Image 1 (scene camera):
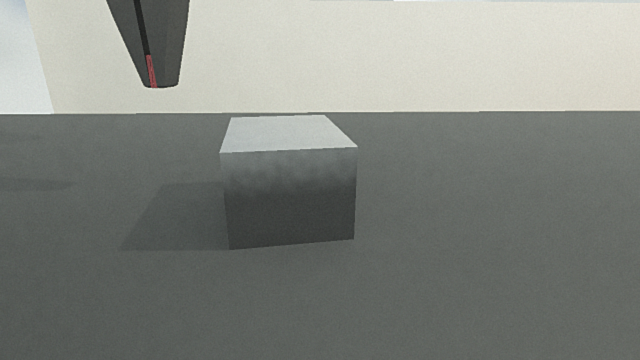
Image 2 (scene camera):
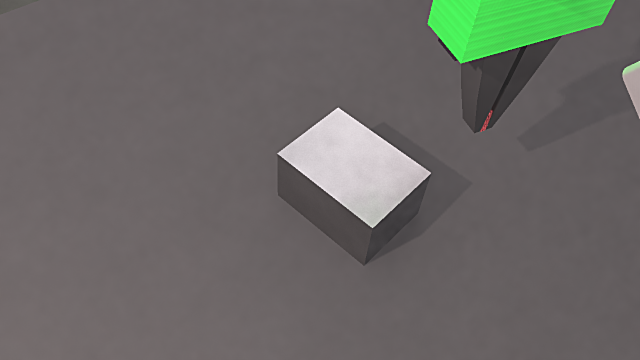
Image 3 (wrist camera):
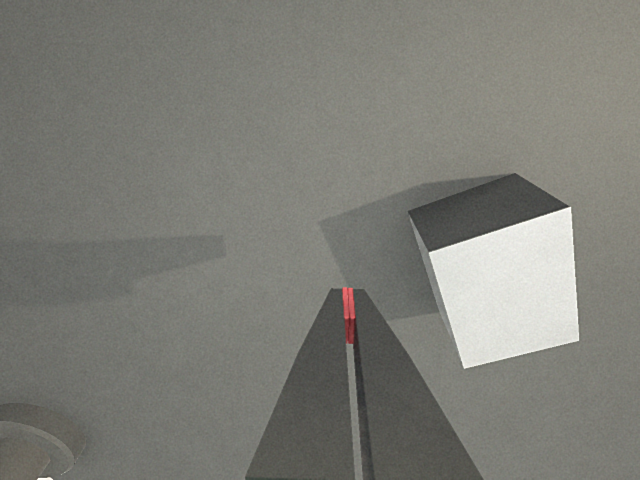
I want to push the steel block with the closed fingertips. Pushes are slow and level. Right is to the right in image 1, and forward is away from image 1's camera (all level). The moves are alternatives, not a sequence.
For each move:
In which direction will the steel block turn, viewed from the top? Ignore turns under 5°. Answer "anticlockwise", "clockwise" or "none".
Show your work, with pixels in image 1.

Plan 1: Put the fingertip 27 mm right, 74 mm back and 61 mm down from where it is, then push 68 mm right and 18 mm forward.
Center of mass: (285, 170)
Path: (172, 229) to (311, 213)
Looking along the push, its line passes 27 mm right of the center of mass.
Pushing on the right turns it counterclockwise.
Answer: anticlockwise

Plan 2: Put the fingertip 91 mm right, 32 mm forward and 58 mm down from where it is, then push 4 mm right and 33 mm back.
Center of mass: (285, 170)
Path: (309, 160) to (314, 174)
Looking along the push, its line passes 20 mm left of the center of mass.
Pushing on the left turns it clockwise.
Answer: clockwise

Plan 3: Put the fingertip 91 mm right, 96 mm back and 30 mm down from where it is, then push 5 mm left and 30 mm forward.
Center of mass: (285, 170)
Path: (298, 187) to (291, 164)
Looking along the push, its line passes 1 mm right of the center of mass.
That leaves almost no lever to turn it.
Answer: none

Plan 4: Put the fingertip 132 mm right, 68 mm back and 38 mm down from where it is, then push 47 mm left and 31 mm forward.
Center of mass: (285, 170)
Path: (386, 182) to (294, 162)
The line of the push goes through the center of mass.
The fingertip meets that side 43° from head-on, so it slides along it, and the force ends up left of the center of mass.
That turns it clockwise.
Answer: clockwise

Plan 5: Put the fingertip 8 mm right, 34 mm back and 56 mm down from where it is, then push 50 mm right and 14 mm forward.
Center of mass: (285, 170)
Path: (164, 189) to (253, 181)
Looking along the push, its line passes 18 mm left of the center of mass.
Pushing on the left turns it clockwise.
Answer: clockwise
